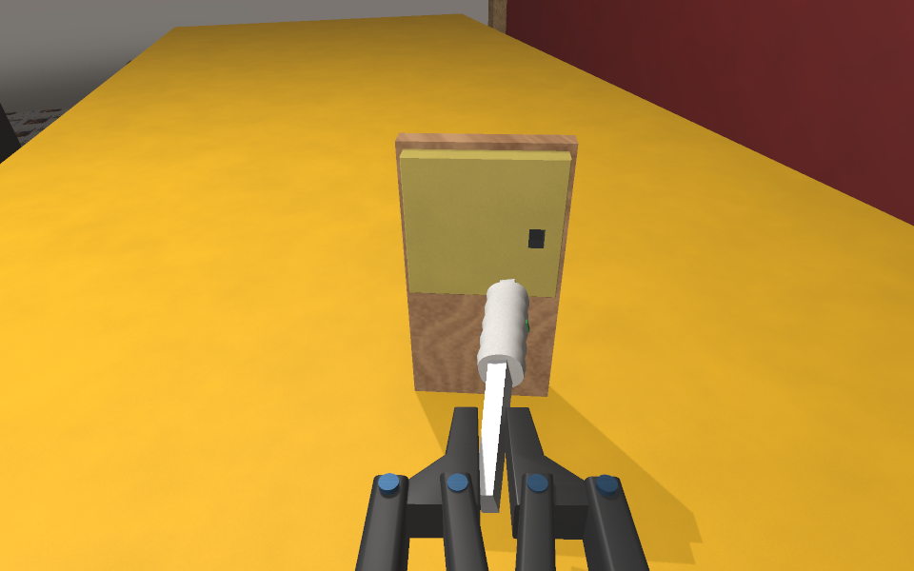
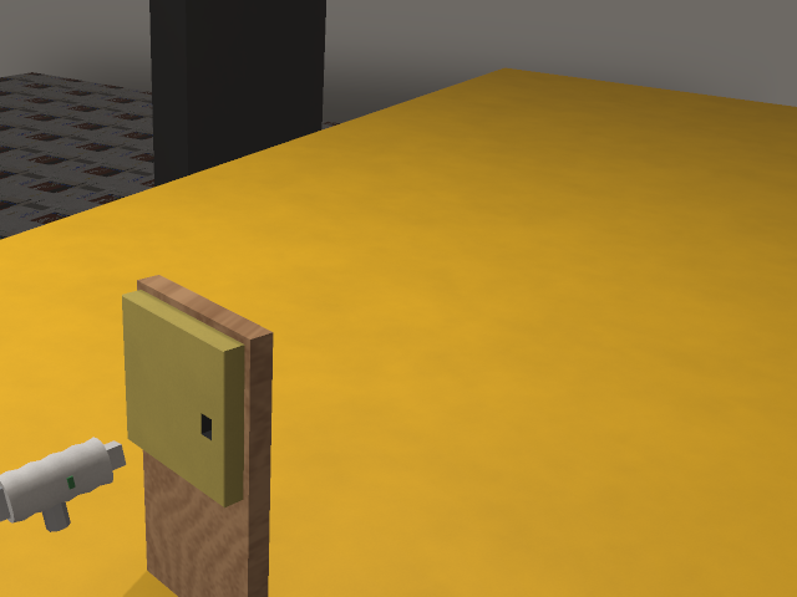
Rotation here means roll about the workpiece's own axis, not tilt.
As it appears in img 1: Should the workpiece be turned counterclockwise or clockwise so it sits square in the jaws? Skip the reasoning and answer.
Clockwise

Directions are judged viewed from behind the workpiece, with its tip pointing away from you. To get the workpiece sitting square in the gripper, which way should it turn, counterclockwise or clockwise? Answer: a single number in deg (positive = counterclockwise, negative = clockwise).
-13

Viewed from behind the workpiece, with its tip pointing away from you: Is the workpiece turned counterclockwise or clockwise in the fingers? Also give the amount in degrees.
13° counterclockwise

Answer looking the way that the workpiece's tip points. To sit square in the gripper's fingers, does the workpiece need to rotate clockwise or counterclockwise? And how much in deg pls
13° clockwise
